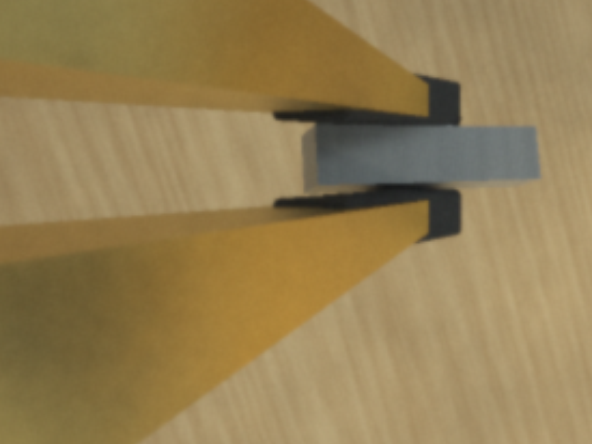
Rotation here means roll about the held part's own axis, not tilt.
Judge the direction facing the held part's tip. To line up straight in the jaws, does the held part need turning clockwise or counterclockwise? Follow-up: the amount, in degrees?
counterclockwise, 10°
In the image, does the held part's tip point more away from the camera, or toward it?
away
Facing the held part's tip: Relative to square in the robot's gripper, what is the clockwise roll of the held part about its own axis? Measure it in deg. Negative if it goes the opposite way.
10
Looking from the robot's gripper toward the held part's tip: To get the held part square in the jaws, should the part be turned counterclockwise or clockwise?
clockwise
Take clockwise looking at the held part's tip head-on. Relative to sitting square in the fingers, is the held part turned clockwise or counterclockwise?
clockwise
